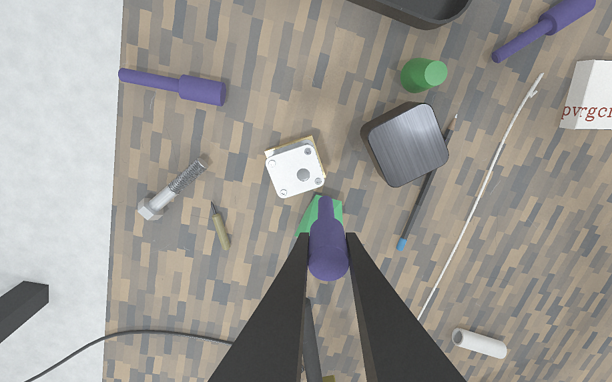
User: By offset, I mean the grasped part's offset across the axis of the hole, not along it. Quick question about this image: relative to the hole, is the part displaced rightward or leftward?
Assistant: It's displaced rightward.
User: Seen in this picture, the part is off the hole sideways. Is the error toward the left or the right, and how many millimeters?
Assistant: Toward the right, 13.3 mm
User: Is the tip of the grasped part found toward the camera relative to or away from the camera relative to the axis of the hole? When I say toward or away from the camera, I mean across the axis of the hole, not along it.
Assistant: away
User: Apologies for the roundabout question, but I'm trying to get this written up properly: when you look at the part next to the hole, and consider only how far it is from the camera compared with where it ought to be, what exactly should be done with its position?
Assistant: Move it closer to the camera
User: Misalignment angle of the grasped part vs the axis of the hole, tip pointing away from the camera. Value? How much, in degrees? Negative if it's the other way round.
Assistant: 1
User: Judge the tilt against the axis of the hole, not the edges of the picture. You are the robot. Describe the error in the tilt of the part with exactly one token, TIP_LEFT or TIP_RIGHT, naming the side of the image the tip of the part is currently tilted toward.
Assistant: TIP_RIGHT
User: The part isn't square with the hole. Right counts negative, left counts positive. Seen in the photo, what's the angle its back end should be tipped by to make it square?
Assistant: -4°
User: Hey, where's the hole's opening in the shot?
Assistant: [303, 174]
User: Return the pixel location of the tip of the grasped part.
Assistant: [325, 201]
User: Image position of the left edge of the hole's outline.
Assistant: [296, 175]
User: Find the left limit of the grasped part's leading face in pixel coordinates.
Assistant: [319, 202]
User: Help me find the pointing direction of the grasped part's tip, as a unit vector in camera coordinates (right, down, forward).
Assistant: [0.00, -0.32, 0.95]
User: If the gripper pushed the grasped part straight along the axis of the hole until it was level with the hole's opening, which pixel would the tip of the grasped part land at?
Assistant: [321, 185]
